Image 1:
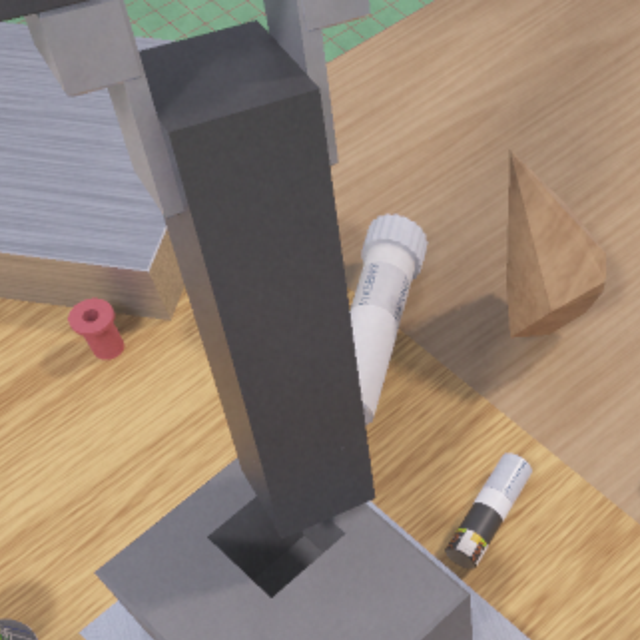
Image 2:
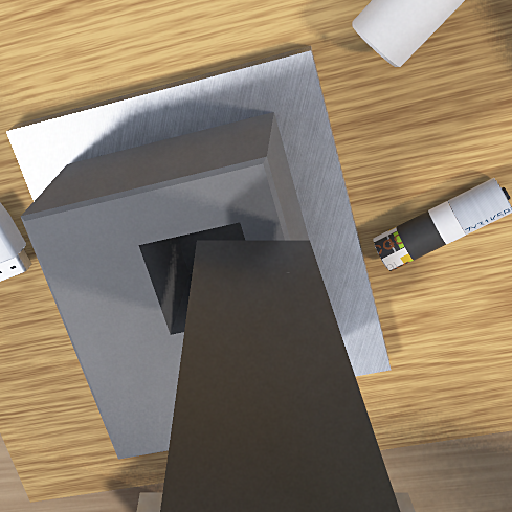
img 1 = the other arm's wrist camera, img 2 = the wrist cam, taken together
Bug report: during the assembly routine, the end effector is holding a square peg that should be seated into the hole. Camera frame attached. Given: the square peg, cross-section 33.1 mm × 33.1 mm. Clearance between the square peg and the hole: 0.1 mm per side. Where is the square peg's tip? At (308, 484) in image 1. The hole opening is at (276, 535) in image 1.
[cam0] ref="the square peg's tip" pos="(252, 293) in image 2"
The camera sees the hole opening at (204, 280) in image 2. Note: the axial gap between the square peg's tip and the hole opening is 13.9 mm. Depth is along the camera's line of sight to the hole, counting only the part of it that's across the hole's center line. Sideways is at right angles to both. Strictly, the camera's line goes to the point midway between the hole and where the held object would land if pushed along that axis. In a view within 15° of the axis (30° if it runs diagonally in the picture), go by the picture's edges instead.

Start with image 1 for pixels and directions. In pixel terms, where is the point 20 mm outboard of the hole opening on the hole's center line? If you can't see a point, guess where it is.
(263, 505)
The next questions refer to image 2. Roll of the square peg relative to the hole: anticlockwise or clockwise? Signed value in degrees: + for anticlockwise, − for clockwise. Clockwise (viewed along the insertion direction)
-16
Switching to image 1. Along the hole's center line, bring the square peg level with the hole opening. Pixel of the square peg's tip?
(315, 505)
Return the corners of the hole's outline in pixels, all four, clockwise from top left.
(206, 537), (281, 475), (345, 533), (271, 598)
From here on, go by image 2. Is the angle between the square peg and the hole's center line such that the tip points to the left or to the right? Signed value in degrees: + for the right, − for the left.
-4
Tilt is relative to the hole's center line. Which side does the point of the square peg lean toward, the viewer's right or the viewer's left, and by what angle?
The viewer's left, 4°
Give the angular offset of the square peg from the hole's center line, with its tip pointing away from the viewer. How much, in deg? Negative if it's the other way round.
+8
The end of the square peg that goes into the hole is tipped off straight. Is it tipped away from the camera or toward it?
away
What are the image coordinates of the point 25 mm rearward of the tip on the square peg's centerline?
(255, 327)
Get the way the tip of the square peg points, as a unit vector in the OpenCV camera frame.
[0.00, -0.24, 0.97]
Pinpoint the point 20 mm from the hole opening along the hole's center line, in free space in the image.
(195, 311)
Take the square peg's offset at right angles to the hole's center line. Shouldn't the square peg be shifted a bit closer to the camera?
No
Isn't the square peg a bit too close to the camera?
Yes
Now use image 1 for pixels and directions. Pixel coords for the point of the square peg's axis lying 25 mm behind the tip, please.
(296, 431)
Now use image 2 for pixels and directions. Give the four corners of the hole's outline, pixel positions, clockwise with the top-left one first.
(138, 245), (240, 222), (268, 315), (170, 334)
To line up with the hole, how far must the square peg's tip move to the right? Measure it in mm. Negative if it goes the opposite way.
-15.5
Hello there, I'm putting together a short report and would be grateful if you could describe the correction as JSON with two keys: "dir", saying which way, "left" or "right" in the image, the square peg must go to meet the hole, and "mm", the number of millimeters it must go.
{"dir": "left", "mm": 15.5}
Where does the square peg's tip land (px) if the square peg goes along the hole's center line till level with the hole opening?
(255, 272)
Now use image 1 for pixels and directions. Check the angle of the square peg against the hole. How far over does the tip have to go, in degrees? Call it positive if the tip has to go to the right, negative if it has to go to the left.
+5°
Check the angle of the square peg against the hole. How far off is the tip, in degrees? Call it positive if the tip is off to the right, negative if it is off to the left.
-5°
